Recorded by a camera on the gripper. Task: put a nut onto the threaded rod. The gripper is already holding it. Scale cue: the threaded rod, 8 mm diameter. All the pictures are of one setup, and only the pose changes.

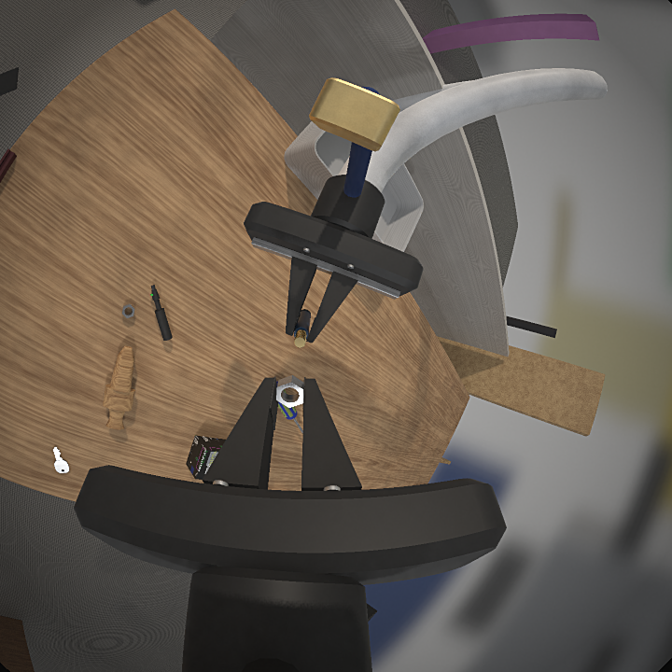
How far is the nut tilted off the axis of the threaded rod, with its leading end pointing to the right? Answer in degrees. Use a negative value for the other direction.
-1
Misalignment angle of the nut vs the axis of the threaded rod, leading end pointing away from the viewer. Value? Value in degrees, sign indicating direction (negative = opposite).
-4
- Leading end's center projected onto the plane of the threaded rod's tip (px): (298, 344)

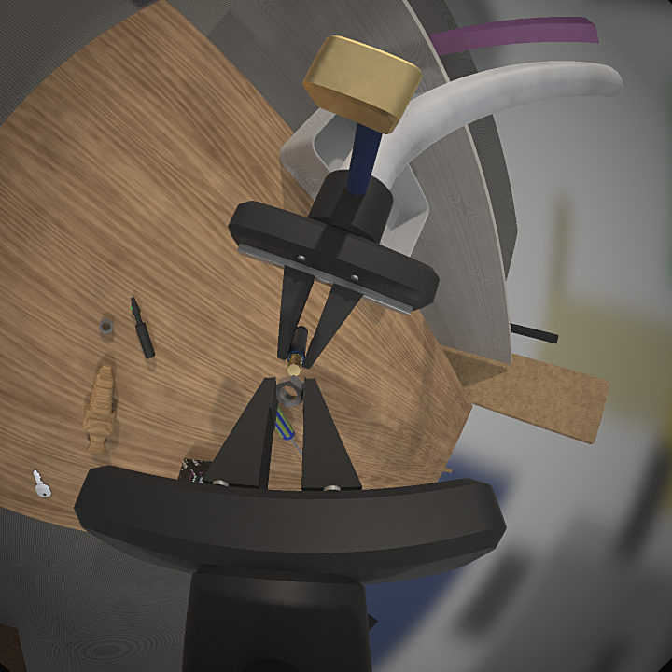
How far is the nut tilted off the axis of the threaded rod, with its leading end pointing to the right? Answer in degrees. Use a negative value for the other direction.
+14
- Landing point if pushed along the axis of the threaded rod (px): (296, 369)

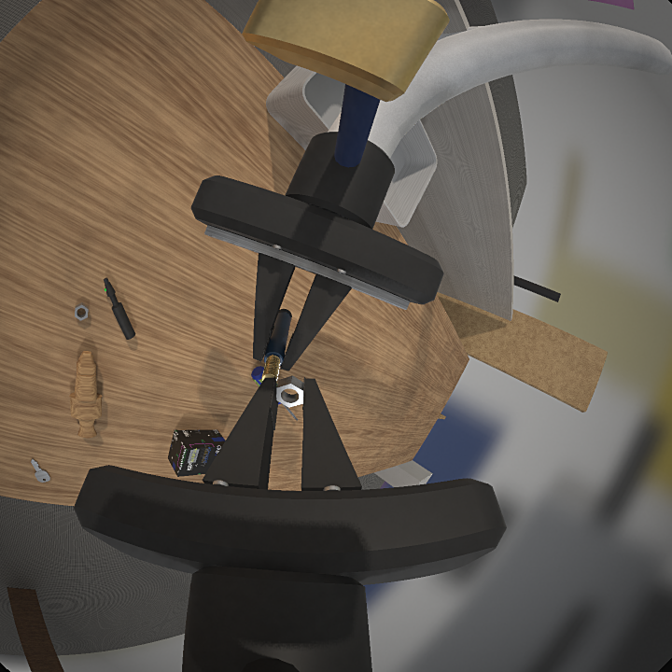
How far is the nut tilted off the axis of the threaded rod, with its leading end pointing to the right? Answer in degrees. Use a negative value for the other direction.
+2
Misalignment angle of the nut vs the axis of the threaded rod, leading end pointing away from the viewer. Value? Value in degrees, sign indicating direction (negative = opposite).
+2
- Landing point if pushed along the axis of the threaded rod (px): (292, 380)
